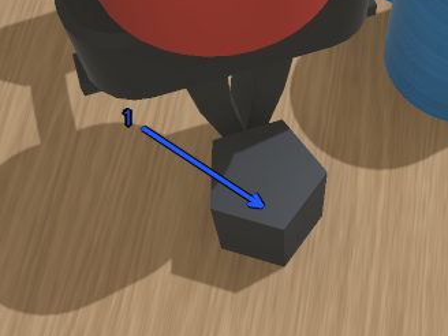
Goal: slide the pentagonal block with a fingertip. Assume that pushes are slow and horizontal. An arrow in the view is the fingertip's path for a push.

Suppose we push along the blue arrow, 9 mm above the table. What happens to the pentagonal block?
It slides along with almost no turn.

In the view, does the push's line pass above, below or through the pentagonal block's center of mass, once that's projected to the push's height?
Through it

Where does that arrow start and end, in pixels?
From (143, 128) to (261, 205)
